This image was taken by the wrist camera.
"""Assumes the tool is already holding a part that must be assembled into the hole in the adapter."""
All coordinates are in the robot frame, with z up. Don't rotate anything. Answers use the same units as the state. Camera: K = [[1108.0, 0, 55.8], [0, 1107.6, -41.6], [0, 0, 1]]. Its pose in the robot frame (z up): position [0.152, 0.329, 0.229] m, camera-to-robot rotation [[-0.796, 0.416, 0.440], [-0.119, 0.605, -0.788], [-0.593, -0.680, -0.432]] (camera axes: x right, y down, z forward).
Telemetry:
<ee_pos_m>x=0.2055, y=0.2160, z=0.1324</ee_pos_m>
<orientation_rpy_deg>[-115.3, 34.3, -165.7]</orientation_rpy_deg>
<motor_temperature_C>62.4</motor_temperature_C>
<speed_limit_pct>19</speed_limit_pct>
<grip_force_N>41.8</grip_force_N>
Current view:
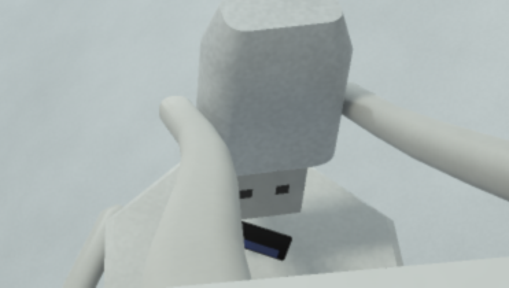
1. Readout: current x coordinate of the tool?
0.2055
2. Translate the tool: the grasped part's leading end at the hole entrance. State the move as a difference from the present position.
x=0.0053, y=-0.0015, z=-0.0069
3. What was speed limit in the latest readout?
19%
